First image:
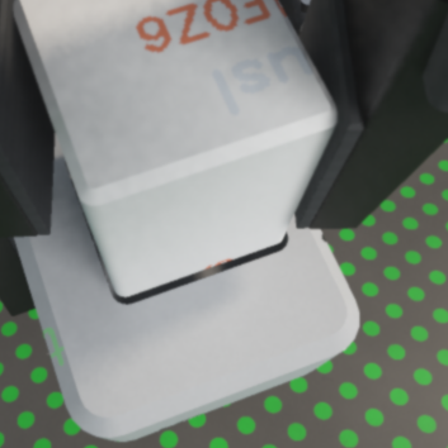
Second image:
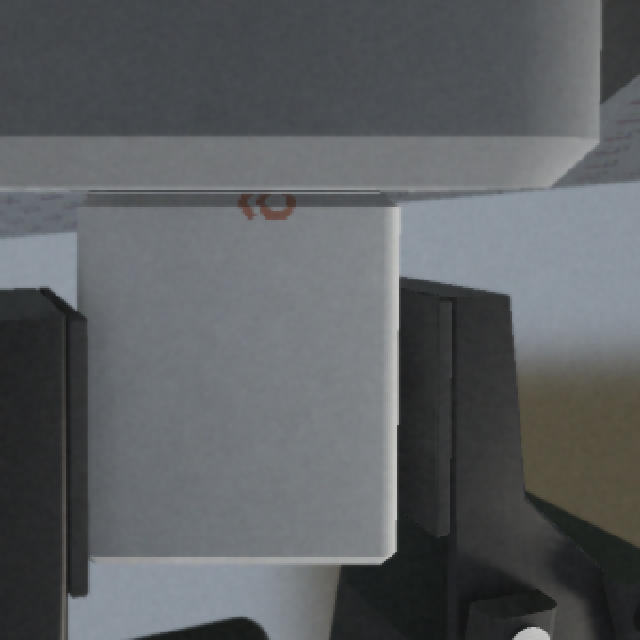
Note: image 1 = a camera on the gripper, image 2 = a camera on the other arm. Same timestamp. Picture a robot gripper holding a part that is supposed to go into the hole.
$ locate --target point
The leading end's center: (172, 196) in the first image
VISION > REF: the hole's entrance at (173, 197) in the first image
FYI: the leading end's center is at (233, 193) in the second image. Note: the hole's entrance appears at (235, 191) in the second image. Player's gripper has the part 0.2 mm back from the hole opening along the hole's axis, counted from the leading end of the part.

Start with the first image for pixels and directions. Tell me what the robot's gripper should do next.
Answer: It's lined up and straight, so push it straight in.
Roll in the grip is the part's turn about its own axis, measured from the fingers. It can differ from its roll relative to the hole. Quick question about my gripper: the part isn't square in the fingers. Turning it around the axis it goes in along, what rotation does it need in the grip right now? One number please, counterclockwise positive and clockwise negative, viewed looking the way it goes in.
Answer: -19.0°
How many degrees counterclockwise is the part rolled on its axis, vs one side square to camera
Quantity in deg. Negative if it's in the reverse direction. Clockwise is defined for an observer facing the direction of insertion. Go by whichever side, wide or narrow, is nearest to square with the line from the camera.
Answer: 19.0
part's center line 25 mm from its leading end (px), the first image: (169, 65)
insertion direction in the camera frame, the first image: [0.01, 0.29, 0.96]
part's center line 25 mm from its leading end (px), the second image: (232, 483)
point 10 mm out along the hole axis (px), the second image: (234, 308)
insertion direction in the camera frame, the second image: [0.00, -1.00, -0.04]
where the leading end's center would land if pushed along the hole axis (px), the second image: (233, 191)
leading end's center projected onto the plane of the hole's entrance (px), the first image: (172, 197)
